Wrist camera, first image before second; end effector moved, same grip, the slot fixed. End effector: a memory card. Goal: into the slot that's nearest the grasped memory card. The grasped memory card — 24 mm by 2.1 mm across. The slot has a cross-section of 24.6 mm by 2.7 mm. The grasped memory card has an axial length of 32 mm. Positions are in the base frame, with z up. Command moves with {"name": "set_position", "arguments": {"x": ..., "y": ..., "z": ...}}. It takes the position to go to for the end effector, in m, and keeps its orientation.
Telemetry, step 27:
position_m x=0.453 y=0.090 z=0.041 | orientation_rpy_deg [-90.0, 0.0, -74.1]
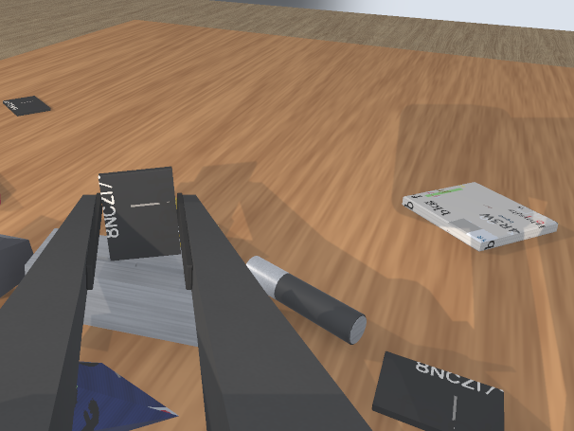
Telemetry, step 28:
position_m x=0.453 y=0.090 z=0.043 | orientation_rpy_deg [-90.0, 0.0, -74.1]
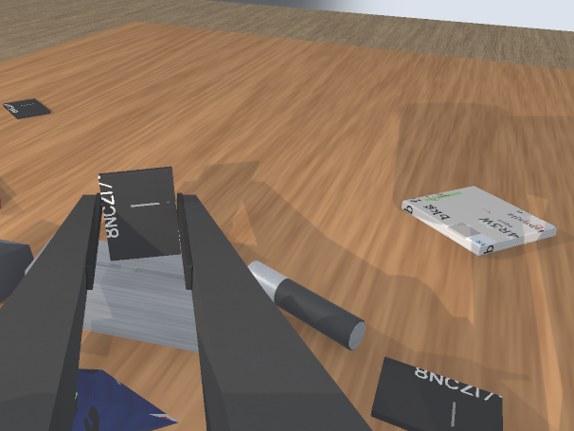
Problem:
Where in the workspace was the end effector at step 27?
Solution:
x=0.453 y=0.090 z=0.041

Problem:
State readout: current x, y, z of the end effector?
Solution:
x=0.453 y=0.090 z=0.043
